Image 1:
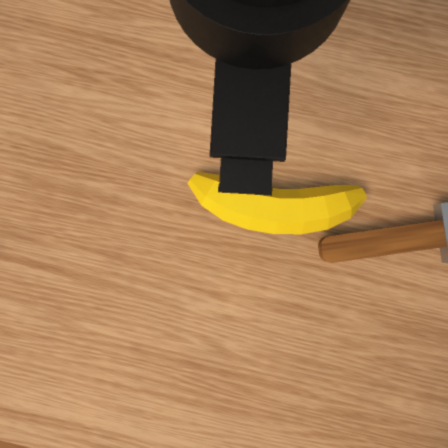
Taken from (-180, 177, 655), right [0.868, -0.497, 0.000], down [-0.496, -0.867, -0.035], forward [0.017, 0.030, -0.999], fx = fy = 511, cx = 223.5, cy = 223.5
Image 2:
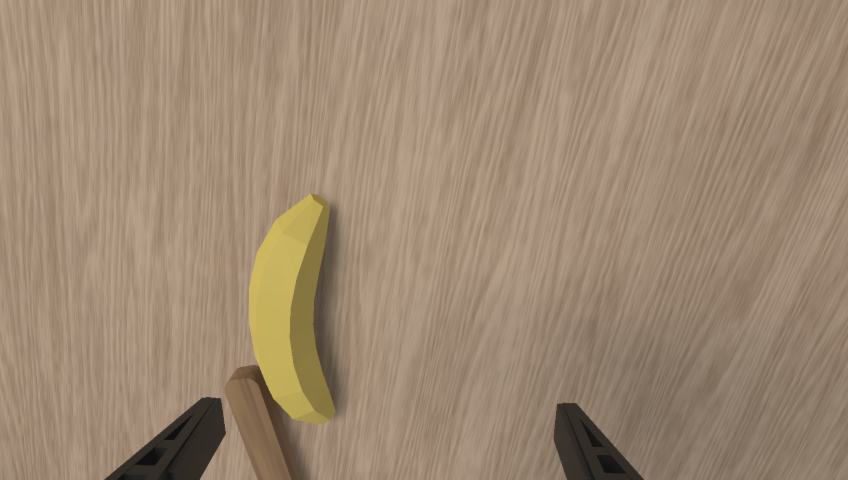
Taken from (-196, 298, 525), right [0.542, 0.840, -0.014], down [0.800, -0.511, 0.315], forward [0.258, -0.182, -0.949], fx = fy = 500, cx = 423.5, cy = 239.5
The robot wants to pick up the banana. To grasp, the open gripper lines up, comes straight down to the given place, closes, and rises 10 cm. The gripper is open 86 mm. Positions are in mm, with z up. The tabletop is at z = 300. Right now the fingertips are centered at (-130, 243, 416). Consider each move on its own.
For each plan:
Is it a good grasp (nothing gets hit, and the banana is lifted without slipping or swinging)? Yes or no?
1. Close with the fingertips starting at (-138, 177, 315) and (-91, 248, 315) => No
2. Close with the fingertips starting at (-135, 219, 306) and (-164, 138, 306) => Yes
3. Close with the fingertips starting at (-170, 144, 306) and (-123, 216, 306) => Yes
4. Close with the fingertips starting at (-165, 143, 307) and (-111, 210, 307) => Yes
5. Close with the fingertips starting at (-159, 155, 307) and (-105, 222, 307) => Yes
